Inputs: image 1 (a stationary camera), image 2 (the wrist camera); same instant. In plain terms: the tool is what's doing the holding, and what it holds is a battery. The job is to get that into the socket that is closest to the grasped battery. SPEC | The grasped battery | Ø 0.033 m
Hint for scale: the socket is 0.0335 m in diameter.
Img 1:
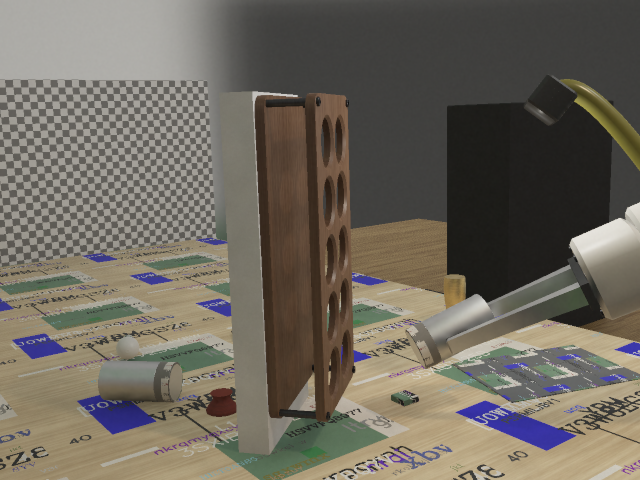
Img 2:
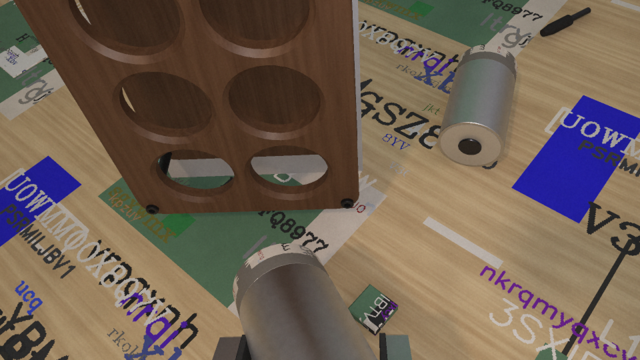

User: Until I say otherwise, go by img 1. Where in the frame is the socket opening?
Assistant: [346, 353]

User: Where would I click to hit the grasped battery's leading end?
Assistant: [415, 349]

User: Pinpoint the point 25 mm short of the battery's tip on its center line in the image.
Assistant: [444, 334]

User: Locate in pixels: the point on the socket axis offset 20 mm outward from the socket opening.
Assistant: [371, 355]

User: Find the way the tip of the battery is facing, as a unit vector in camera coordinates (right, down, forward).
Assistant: [-0.90, 0.44, -0.08]

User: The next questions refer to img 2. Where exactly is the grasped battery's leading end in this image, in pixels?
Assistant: [279, 282]

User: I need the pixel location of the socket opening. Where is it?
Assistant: [288, 174]

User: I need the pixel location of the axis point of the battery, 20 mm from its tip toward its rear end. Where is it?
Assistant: [294, 319]

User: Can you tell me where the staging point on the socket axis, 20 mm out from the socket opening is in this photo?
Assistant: [285, 214]

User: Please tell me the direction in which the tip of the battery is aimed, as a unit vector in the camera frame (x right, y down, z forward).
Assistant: [-0.32, -0.42, 0.85]

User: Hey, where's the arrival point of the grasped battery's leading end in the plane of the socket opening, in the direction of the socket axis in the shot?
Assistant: [287, 165]

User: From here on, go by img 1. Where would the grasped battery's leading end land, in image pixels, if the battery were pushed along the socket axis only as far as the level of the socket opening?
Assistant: [346, 346]

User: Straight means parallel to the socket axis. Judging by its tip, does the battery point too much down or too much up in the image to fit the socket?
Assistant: down

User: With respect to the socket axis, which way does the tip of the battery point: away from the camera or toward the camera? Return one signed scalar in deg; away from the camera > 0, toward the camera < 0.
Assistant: -15

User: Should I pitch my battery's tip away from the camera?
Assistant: Yes.

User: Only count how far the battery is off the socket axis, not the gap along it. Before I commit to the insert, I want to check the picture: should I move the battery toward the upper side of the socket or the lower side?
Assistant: Move it toward the lower side in the picture.

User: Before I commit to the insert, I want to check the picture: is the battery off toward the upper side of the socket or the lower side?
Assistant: It's off toward the upper side in the picture.

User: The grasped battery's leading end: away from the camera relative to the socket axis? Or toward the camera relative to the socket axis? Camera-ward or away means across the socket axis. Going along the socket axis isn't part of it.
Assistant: toward

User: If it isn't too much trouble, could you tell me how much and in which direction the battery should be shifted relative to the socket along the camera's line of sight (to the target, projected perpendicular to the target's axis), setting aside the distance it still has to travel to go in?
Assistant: 1.7 mm away from the camera

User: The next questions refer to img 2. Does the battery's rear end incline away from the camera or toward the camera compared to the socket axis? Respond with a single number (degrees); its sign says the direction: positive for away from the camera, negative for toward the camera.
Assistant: -28

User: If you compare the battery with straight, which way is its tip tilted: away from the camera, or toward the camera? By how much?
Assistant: Away from the camera, 28 degrees
